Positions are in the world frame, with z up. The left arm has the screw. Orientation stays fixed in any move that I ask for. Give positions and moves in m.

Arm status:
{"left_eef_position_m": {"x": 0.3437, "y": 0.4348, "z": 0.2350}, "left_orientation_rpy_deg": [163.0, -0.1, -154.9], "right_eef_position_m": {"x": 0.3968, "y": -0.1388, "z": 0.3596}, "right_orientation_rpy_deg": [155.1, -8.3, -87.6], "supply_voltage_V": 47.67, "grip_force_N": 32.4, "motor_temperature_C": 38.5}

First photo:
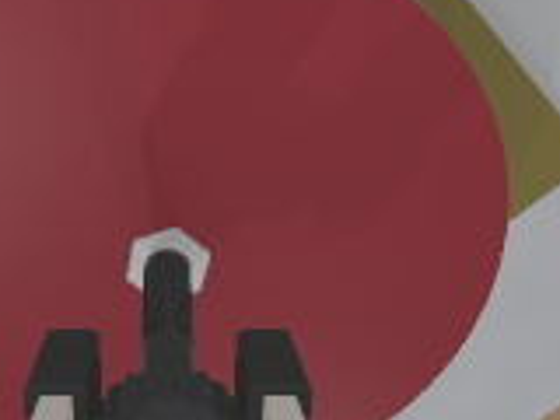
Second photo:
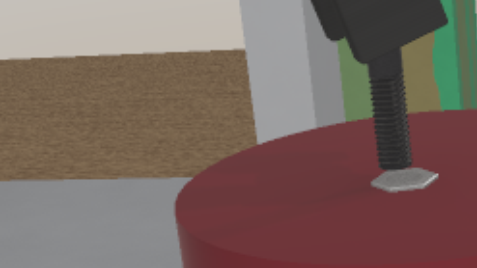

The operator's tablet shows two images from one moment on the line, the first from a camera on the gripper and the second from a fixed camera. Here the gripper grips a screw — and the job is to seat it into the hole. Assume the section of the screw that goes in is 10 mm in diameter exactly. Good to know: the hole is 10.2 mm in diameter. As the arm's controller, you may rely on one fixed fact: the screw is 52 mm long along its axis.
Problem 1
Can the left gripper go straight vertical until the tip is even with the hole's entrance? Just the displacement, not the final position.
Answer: {"x": 0.0000, "y": 0.0000, "z": -0.0040}
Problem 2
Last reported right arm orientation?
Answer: [155.1, -8.3, -87.6]
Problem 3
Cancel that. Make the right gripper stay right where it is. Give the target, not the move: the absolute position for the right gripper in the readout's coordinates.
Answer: {"x": 0.3968, "y": -0.1388, "z": 0.3596}
